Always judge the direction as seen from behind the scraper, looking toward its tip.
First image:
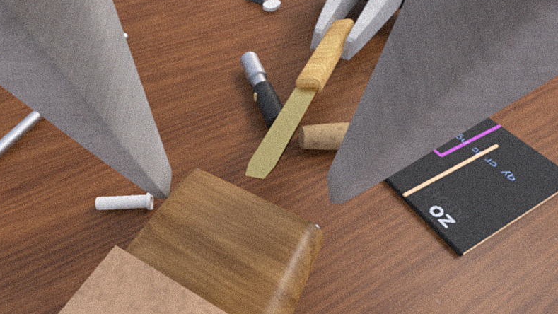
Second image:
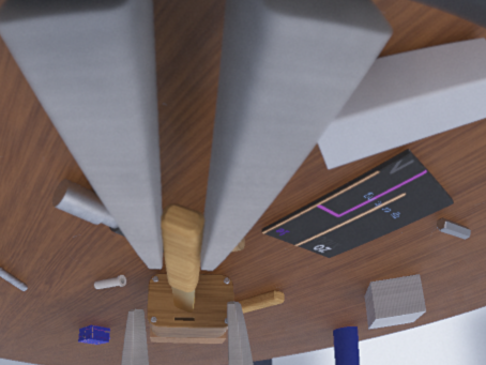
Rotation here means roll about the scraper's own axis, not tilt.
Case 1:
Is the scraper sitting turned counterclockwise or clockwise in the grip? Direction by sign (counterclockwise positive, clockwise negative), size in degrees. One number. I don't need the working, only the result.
-21.2
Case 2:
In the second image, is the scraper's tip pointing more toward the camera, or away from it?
away
